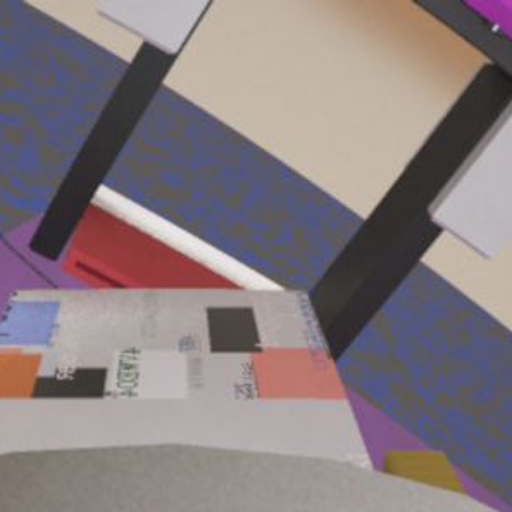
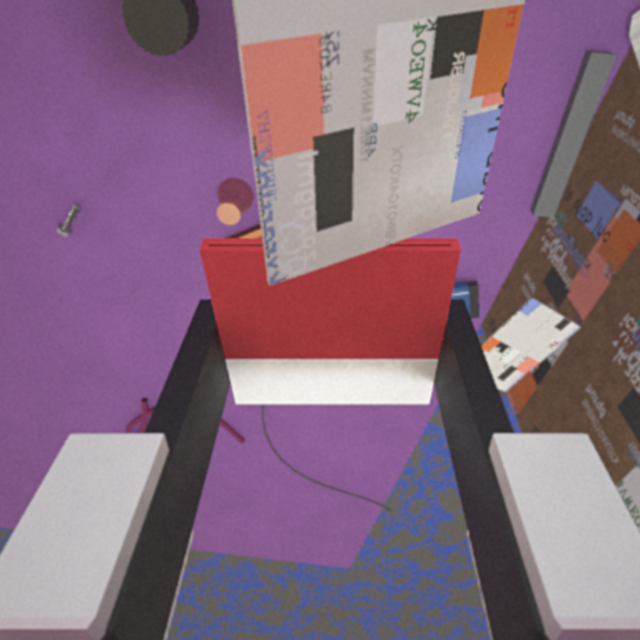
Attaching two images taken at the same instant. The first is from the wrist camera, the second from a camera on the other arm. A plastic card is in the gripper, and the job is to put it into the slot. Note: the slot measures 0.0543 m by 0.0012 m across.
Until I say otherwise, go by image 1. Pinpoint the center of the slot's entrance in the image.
x=201, y=331

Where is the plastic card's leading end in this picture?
x=159, y=290

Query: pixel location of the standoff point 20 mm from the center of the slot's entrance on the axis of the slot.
x=206, y=377

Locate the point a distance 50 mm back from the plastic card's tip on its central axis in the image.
x=155, y=432

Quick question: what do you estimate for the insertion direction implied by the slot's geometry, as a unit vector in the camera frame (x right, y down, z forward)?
[0.00, -0.50, 0.87]

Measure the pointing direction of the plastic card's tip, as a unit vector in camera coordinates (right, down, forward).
[0.01, -0.52, 0.86]

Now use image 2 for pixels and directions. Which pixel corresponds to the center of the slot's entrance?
x=330, y=244

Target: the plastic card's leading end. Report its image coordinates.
x=383, y=245

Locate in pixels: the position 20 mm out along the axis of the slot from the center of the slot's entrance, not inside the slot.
x=329, y=159

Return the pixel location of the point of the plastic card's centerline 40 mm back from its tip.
x=397, y=33

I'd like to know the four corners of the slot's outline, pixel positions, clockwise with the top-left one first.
x=214, y=242, x=446, y=242, x=447, y=246, x=213, y=246

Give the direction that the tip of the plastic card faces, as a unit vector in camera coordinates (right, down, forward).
[0.00, 0.73, 0.68]

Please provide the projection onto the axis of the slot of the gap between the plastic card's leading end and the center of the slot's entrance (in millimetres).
2.3 mm

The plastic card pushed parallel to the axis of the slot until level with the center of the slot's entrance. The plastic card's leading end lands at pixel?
x=382, y=254

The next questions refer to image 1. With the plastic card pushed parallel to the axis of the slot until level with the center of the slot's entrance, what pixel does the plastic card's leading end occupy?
x=159, y=286

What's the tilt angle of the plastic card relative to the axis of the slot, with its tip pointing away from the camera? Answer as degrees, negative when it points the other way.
-1.3

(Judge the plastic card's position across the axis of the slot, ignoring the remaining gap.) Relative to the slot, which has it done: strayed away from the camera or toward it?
toward

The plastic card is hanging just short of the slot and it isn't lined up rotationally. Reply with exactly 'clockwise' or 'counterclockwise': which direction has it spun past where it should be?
counterclockwise

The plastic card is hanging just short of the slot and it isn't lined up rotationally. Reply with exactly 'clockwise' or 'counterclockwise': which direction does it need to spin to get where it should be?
clockwise
